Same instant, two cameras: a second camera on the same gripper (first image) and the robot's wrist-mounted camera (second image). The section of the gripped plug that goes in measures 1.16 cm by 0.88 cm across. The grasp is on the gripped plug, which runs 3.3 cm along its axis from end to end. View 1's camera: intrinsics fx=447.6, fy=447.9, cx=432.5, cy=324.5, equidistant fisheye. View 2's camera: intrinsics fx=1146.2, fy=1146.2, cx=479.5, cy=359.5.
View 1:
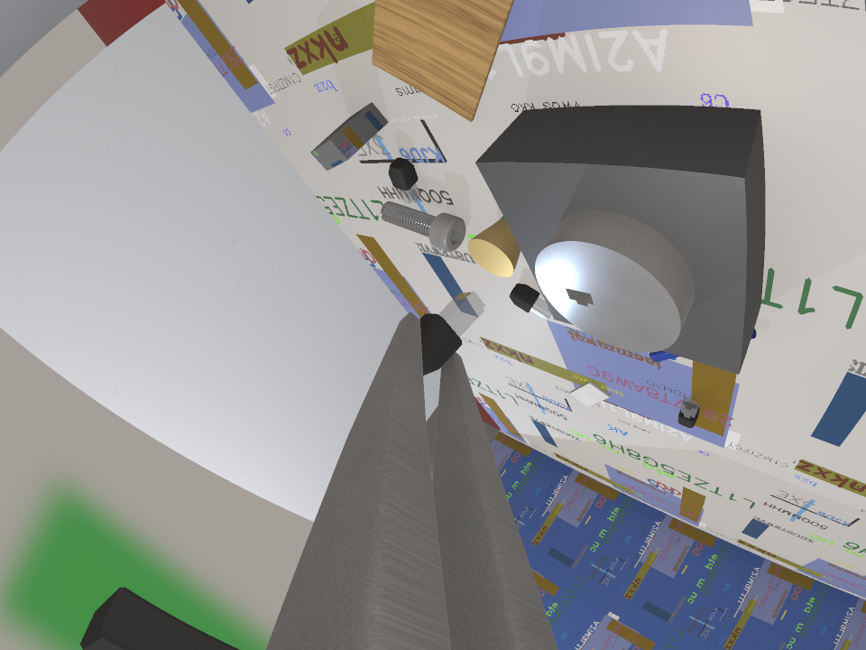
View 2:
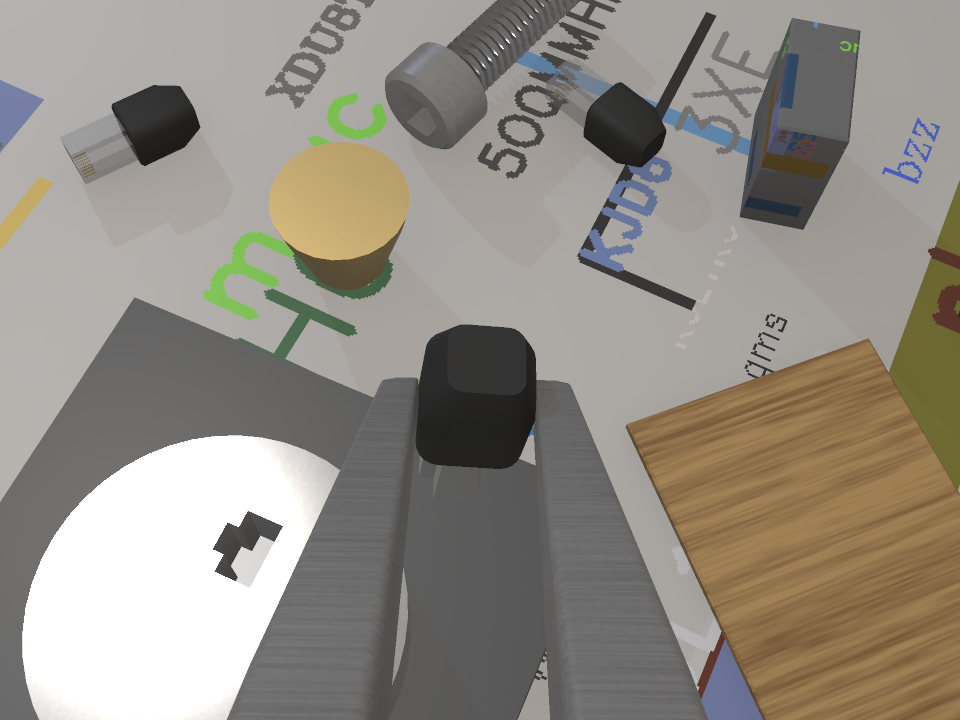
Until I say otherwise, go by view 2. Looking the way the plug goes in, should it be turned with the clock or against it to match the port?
With it
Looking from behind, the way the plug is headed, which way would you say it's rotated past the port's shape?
Counterclockwise.
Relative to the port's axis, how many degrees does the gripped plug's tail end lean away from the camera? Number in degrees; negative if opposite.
+1.0
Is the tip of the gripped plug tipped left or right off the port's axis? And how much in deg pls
left, 6.8 degrees
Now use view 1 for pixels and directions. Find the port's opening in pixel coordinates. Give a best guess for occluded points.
x=579, y=296
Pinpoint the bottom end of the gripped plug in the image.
x=472, y=298
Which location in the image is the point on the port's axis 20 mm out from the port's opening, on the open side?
x=556, y=334
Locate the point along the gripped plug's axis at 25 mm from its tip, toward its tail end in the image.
x=424, y=348
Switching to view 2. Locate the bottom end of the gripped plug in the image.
x=456, y=464
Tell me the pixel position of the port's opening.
x=248, y=548
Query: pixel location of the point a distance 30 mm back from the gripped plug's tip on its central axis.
x=483, y=370
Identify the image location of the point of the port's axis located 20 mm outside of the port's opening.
x=228, y=512
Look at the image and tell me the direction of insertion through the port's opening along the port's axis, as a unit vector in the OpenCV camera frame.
[-0.03, 0.43, 0.90]
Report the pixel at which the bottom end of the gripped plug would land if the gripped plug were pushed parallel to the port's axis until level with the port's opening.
x=454, y=530
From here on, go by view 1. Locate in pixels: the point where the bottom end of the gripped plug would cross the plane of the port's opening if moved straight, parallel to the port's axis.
x=519, y=235
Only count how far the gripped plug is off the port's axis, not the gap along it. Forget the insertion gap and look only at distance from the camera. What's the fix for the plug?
Move it away from the camera.
